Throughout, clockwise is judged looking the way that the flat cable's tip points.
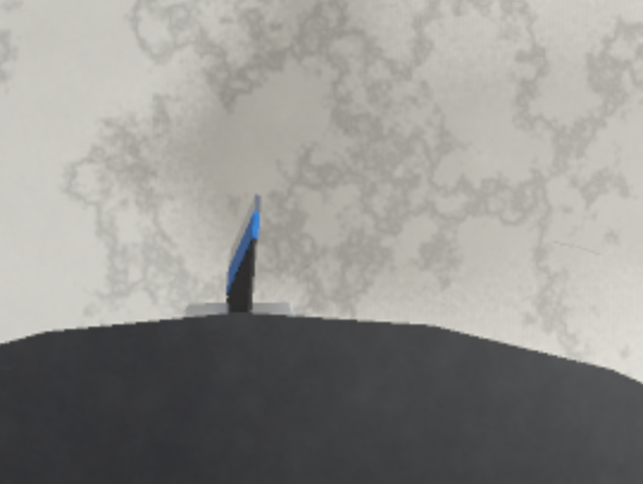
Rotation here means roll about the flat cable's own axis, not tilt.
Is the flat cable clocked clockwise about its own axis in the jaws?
Yes
